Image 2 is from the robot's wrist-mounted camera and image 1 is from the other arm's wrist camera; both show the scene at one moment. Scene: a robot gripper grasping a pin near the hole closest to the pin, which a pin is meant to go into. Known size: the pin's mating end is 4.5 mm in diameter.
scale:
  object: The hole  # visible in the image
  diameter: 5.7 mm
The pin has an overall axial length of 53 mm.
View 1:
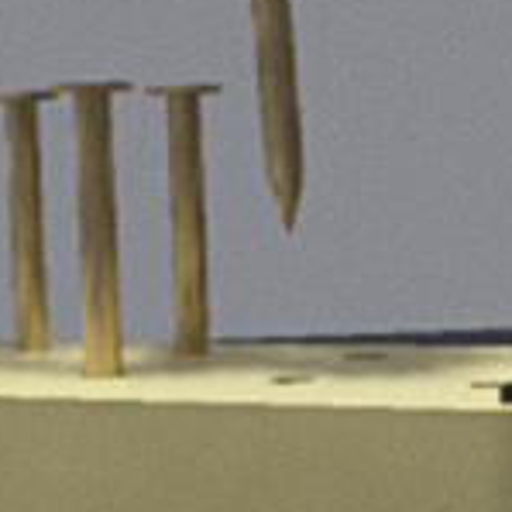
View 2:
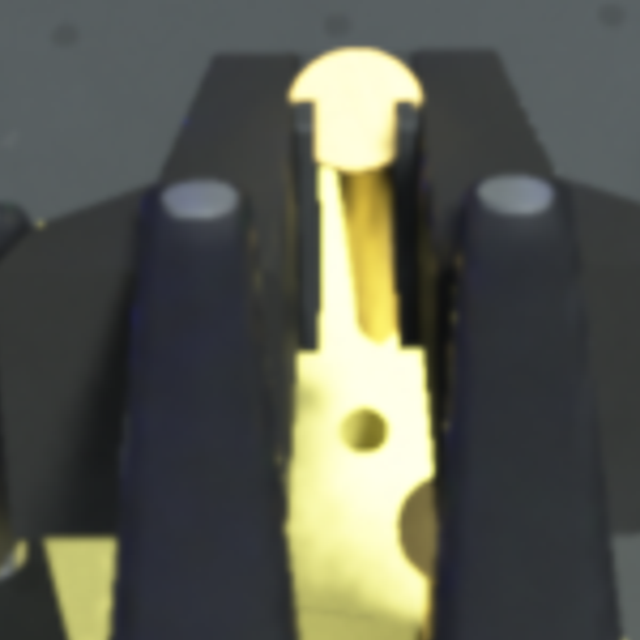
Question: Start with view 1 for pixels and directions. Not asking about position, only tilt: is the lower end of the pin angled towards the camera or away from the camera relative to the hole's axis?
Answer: towards
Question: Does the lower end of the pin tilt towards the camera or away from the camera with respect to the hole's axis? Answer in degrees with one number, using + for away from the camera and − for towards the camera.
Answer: -5
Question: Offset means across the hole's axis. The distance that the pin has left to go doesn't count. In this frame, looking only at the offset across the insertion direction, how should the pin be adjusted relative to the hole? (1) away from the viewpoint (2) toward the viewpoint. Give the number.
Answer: 1
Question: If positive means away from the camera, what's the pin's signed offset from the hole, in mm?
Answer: -3 mm
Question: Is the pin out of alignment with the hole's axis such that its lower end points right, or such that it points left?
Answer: right
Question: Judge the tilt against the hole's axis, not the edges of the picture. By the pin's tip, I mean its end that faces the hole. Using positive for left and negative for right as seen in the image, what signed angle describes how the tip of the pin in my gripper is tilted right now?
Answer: -3°
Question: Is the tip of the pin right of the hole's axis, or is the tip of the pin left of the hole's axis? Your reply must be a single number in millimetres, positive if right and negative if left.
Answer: 0
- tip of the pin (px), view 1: (290, 232)
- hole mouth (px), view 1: (290, 380)
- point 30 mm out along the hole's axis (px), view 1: (282, 118)
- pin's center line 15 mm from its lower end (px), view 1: (279, 99)
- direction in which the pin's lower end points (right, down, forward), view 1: [0.08, 1.00, 0.01]
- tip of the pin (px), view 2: (380, 343)
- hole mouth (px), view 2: (364, 430)
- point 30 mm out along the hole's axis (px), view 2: (360, 308)
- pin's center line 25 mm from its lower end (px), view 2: (370, 250)
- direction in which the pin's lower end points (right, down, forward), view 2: [0.07, 0.48, 0.88]
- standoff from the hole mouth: 17 mm
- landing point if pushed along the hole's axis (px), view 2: (381, 410)
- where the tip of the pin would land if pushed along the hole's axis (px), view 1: (295, 384)
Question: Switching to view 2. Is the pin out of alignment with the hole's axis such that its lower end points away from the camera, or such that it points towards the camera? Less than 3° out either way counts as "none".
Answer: away
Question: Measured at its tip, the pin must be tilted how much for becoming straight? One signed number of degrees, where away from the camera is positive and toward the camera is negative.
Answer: -6°
